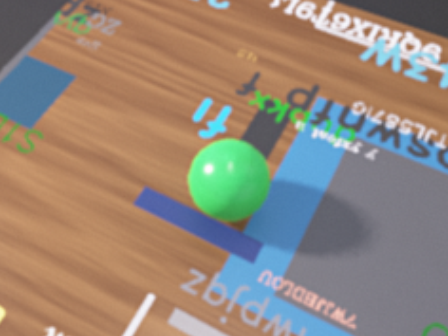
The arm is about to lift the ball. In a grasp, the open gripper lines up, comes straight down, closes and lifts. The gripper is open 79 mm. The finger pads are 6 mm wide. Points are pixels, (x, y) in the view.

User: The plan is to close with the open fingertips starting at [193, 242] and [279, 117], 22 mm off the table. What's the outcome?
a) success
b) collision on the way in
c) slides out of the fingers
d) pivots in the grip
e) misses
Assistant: a
